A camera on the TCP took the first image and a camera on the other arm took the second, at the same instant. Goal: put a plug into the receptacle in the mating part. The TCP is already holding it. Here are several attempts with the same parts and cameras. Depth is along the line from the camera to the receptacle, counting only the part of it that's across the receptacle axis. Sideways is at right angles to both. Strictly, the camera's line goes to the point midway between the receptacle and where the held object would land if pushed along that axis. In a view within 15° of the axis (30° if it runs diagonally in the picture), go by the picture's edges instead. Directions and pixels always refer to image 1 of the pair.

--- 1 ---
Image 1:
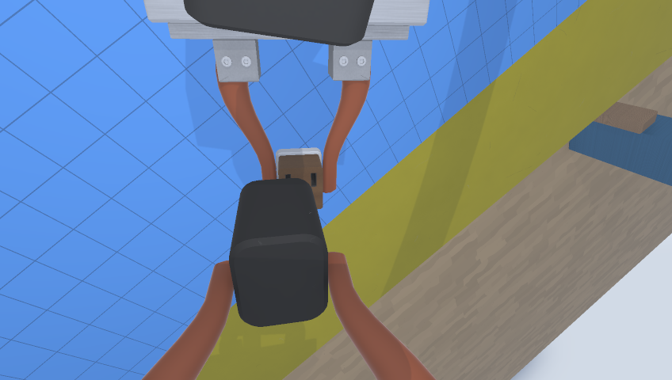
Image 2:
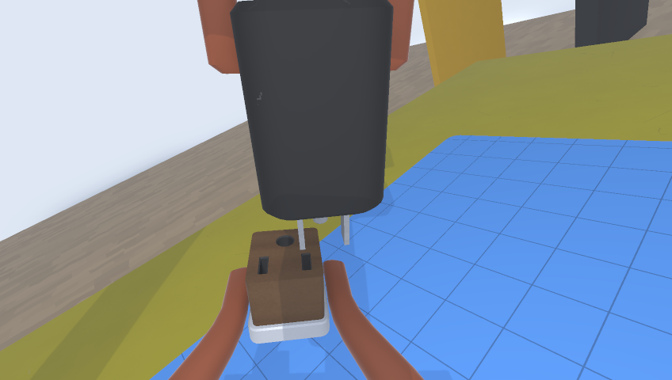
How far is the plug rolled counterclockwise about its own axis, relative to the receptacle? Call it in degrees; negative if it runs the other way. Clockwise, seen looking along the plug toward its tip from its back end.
0.2

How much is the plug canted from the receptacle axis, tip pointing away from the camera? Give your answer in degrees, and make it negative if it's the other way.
0.5

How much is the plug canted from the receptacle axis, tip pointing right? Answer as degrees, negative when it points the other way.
-1.8
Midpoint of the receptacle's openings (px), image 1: (301, 189)
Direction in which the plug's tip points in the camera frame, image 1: [-0.17, -0.46, 0.87]

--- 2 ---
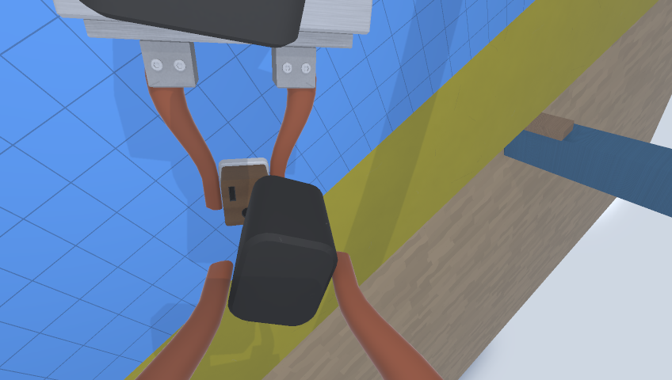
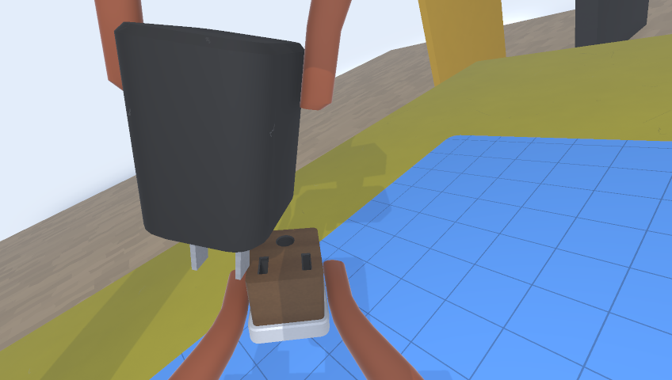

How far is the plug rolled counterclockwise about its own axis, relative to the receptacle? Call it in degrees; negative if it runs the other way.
-16.2

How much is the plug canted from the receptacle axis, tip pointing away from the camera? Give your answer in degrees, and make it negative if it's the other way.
-0.4

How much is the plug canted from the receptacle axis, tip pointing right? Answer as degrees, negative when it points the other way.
8.0
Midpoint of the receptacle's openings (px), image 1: (247, 202)
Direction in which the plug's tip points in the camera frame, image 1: [-0.14, -0.47, 0.87]

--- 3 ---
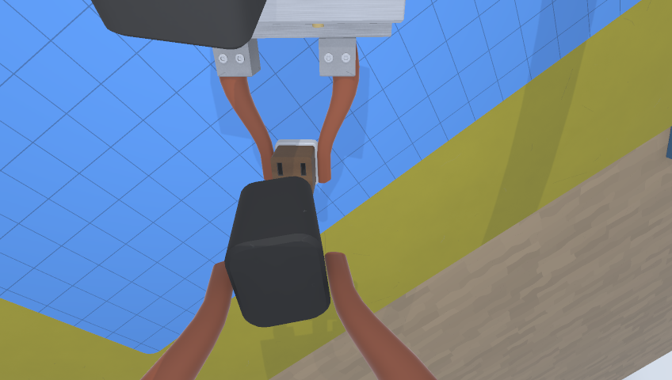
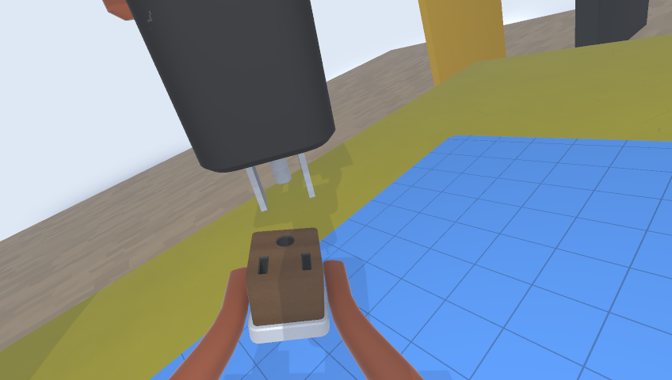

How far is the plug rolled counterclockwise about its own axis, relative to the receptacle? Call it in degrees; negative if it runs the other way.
5.4

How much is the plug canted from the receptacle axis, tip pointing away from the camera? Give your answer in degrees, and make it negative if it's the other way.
5.1

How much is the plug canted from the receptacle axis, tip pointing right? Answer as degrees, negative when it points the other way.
-9.9
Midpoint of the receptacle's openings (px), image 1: (292, 177)
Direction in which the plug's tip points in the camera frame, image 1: [-0.14, -0.47, 0.87]

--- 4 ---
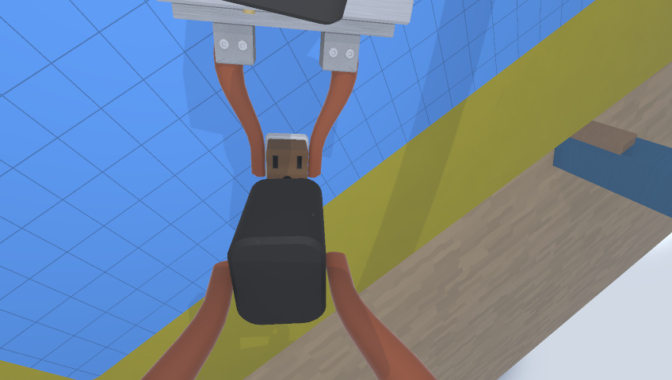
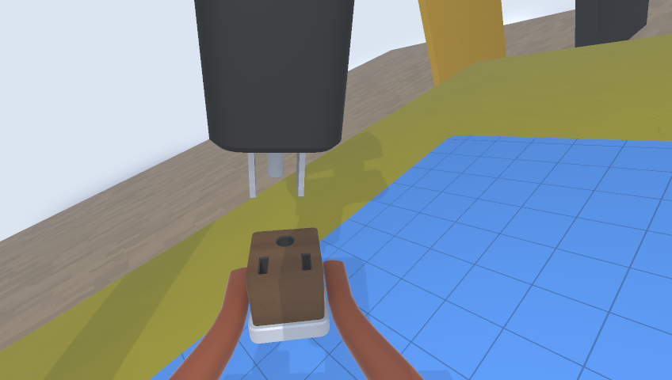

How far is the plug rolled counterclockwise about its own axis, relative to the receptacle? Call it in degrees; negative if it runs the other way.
4.0

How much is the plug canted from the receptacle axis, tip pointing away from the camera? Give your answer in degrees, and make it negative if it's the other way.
0.2

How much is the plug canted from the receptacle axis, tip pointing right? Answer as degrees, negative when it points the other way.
4.6
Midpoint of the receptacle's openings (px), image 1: (287, 171)
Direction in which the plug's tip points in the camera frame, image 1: [-0.06, -0.47, 0.88]

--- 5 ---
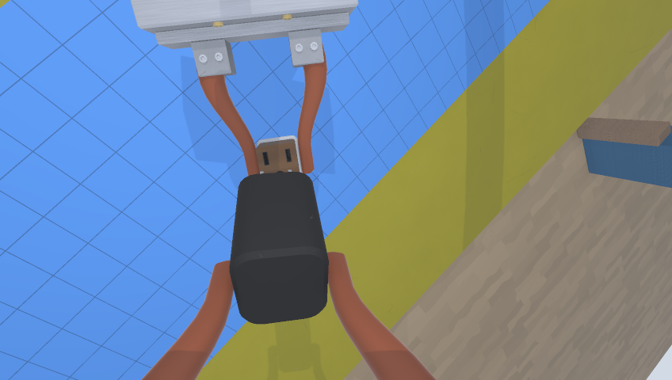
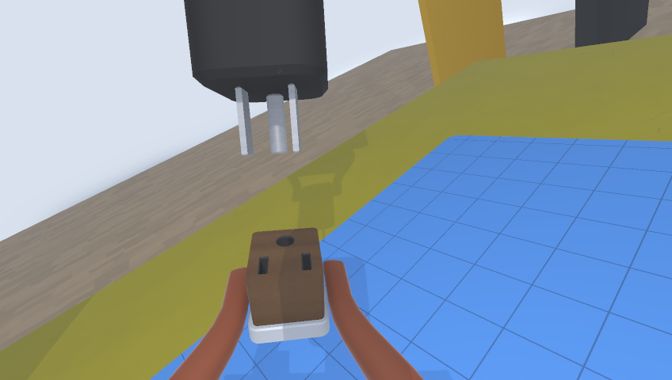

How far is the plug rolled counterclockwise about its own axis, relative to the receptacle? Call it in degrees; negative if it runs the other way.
-6.0

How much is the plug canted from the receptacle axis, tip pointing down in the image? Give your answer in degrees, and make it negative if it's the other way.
-20.9

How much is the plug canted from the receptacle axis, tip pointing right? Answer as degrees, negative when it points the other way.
-3.3
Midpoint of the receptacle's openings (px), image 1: (278, 165)
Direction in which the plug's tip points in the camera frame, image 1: [-0.17, -0.60, 0.78]

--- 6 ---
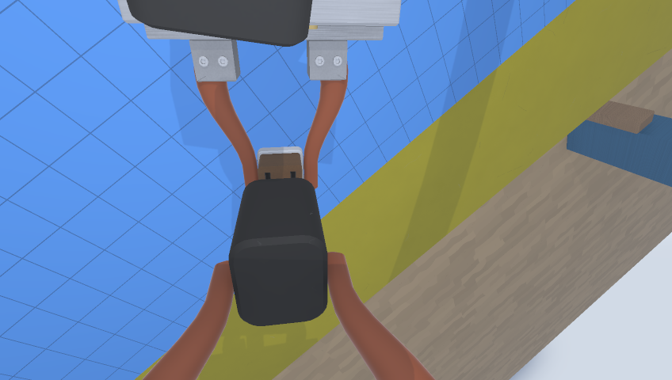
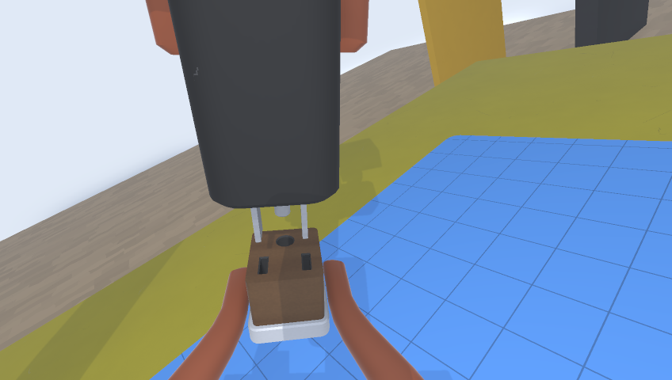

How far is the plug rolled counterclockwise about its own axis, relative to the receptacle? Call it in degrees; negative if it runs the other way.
0.0

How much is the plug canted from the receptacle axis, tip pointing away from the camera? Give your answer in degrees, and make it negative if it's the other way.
0.0

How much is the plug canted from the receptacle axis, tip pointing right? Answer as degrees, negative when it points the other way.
0.0
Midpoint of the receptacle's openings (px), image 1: (281, 187)
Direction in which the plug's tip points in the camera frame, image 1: [-0.14, -0.47, 0.87]
